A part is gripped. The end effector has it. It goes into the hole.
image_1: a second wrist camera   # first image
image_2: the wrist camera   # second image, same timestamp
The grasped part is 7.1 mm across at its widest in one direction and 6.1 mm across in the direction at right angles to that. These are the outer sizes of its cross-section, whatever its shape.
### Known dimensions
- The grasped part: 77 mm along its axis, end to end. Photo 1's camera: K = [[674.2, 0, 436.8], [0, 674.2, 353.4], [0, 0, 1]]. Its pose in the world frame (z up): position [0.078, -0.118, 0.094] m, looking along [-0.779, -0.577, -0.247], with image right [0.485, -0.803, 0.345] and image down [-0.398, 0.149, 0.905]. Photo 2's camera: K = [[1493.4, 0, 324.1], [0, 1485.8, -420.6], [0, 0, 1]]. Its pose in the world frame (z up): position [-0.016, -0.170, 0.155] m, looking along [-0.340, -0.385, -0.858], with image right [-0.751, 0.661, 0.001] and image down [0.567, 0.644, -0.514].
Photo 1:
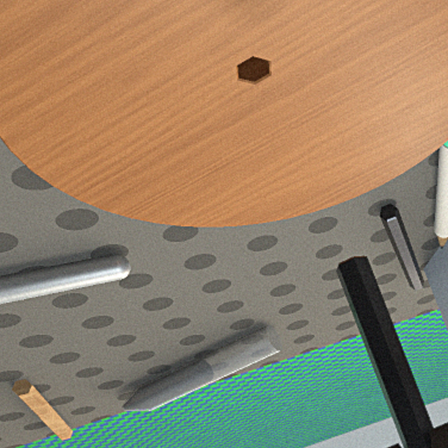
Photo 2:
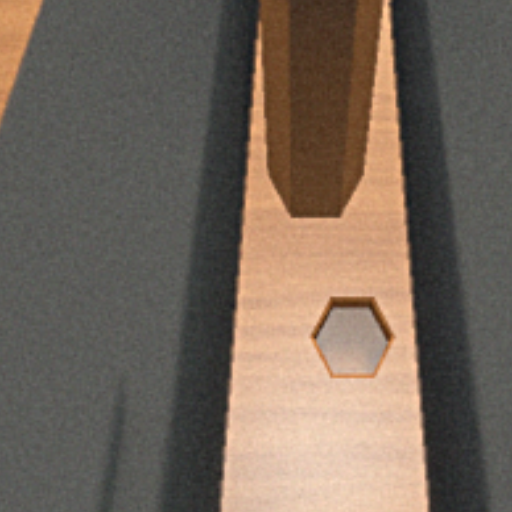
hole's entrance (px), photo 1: x=254, y=70
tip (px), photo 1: x=350, y=262
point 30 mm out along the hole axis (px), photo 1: x=296, y=193
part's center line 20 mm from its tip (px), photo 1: x=386, y=354
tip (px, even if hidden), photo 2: x=315, y=176
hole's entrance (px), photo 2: x=352, y=336
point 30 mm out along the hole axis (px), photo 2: x=358, y=308
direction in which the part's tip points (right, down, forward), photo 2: [-0.01, 0.62, 0.79]
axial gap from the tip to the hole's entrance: 44.4 mm
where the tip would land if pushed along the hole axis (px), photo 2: x=317, y=251
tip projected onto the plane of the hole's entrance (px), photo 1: x=286, y=82

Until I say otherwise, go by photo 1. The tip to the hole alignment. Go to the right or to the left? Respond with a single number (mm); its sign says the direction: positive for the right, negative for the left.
-5.6

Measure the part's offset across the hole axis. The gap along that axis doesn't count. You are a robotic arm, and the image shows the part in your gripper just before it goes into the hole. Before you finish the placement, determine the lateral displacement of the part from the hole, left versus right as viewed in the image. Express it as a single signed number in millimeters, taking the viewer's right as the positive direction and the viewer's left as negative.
+5.6 mm

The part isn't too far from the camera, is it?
Yes, it is.

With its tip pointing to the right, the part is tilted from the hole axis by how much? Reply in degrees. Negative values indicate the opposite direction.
-1

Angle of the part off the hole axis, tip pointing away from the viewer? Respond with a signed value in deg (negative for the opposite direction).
-7

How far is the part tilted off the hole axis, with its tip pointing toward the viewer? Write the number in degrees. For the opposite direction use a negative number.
+7
